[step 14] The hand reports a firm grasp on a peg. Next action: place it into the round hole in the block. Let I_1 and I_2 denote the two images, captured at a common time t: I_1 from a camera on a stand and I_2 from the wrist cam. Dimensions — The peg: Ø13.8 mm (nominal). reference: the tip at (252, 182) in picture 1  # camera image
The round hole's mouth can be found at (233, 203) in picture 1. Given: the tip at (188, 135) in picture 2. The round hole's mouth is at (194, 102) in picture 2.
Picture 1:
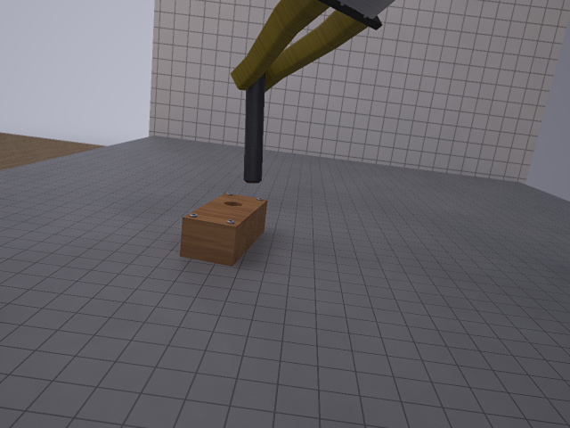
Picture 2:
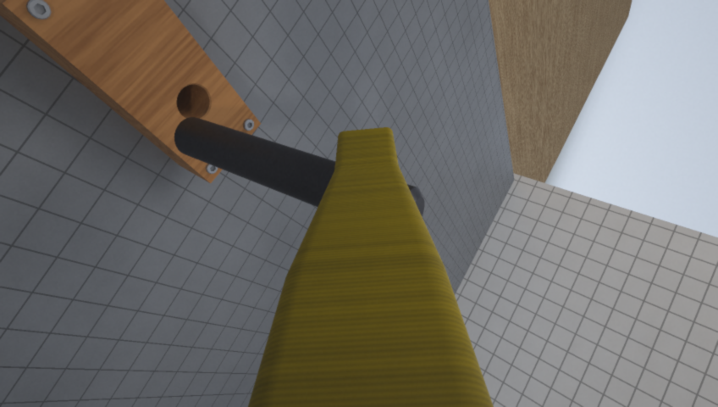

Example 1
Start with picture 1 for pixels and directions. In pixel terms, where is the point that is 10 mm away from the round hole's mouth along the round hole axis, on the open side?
(234, 191)

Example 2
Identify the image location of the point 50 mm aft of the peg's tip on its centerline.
(254, 114)

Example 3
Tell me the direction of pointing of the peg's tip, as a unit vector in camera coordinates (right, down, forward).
[-0.04, 0.98, 0.19]

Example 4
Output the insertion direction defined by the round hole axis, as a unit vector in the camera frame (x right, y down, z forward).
[-0.12, 0.96, 0.25]

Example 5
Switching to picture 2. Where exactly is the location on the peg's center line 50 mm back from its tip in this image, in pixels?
(293, 172)

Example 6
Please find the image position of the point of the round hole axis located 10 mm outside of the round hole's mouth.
(208, 108)

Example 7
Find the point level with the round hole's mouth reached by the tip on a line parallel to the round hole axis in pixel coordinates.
(161, 122)

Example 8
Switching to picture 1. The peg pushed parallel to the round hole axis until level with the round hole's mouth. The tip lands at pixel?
(250, 207)

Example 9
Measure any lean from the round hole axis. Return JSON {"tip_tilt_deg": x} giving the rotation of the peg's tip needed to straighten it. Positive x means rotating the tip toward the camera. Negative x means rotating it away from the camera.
{"tip_tilt_deg": -4}

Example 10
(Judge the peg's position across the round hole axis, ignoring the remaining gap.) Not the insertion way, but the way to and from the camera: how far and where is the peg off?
8.1 mm too close to the camera

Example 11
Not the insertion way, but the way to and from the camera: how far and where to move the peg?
8.1 mm farther from the camera

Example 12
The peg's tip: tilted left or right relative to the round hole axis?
right

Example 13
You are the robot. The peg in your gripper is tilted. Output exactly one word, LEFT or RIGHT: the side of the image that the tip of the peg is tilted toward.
RIGHT
